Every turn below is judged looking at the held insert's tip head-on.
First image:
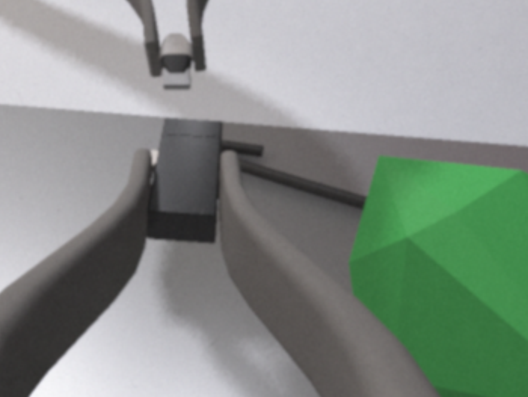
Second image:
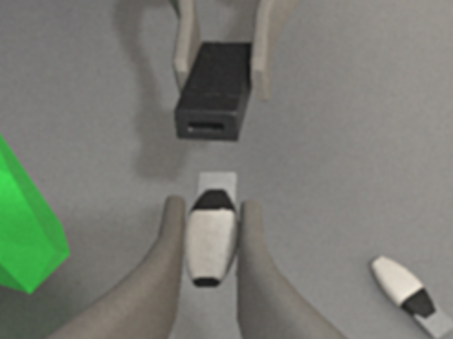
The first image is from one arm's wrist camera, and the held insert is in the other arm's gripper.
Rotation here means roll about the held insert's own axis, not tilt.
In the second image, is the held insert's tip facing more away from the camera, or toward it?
away
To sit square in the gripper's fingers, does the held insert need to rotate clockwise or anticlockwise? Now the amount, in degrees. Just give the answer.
7.1° anticlockwise
